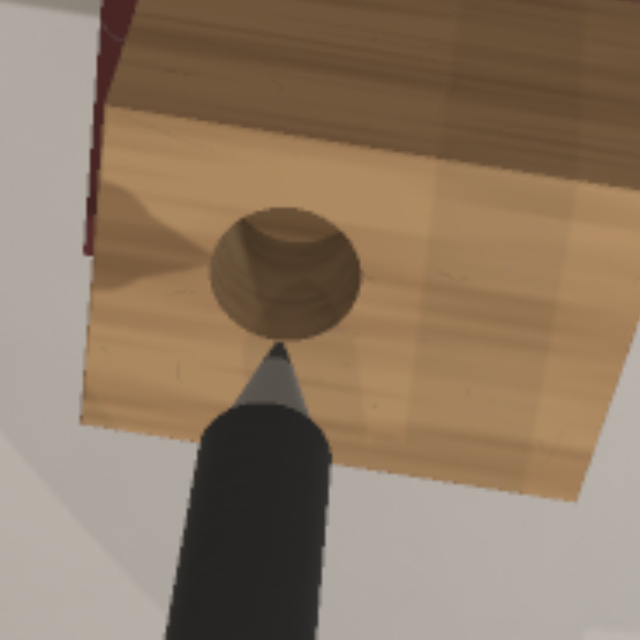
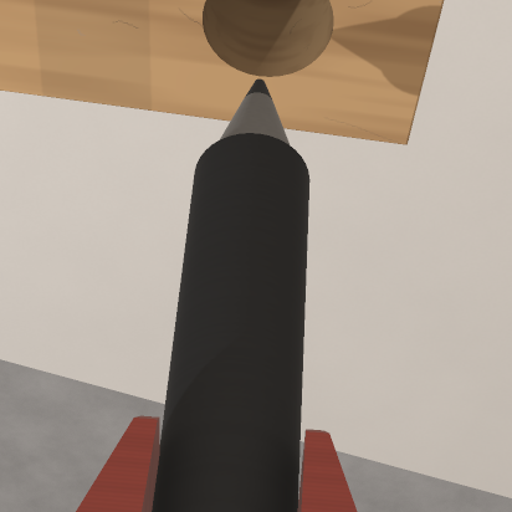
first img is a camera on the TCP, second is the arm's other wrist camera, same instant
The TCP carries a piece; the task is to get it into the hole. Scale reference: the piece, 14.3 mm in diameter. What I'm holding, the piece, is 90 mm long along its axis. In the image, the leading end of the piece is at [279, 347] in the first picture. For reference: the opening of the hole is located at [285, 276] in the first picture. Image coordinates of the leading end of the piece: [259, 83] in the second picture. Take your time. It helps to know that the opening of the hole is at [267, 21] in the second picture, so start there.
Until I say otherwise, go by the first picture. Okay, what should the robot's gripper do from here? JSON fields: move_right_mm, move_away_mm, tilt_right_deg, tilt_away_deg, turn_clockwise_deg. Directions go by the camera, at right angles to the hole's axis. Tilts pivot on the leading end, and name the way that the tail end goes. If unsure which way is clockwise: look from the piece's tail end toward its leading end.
{"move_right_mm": -0.4, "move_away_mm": 0.0, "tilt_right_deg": 0, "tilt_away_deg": 0, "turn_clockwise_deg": 0}
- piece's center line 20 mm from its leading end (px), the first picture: [265, 452]
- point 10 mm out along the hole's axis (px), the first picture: [279, 321]
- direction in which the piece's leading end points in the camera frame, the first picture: [0.10, -0.70, 0.71]
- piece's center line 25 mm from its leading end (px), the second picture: [250, 200]
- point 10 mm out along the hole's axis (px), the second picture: [264, 61]
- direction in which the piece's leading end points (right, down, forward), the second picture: [0.07, -0.70, 0.71]
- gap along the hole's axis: 15.3 mm
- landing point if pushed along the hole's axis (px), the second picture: [264, 21]
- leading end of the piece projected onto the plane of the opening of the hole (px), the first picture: [288, 277]
